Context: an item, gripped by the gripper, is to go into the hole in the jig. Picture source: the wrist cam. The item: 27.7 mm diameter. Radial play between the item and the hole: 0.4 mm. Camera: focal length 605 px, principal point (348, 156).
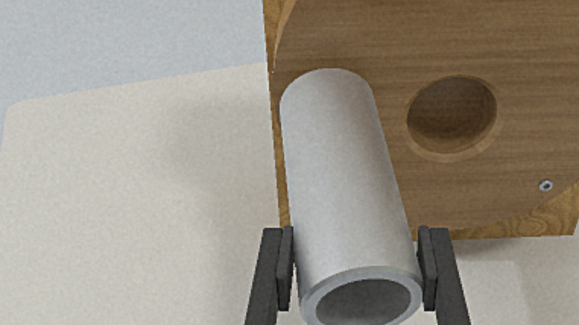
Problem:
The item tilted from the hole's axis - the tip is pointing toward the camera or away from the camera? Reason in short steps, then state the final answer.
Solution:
If it were straight, the item would be seen about 32° from end-on
It's seen about 41° from end-on
Its tail end leans 41 - 32 = 9° away from the camera, so its tip points toward the camera
Final answer: Toward

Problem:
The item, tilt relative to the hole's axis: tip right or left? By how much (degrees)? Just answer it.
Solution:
Left, 3 degrees

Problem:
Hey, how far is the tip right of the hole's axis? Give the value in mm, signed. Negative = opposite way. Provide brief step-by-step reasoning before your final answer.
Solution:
Tip at (327, 106), hole at (453, 120)
Gap along the axis ≈ 4.1 mm
Pushed straight in, it lands at (326, 98)
Its miss has a component of 118.7 px left
Scale that way ≈ 3.3 px/mm
Offset = 118.7 / 3.3 = 36.0 mm
Final answer: -36.0

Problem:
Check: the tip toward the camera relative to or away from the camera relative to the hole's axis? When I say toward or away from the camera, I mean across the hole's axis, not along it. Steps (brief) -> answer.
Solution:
Tip at (327, 106), hole at (453, 120)
Gap along the axis ≈ 4.1 mm
Pushed straight in, it lands at (326, 98)
Its miss has a component of 49.8 px toward the camera
Scale that way ≈ 2.76 px/mm
Offset = 49.8 / 2.76 = 18.0 mm
Final answer: Toward
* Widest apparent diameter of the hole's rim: 93 px
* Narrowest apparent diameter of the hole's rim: 74 px
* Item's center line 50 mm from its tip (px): (352, 244)
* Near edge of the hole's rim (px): (447, 82)
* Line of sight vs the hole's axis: 36 degrees
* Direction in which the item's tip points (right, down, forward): [-0.14, -0.71, 0.69]
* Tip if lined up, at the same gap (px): (455, 128)
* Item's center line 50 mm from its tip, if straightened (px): (334, 223)
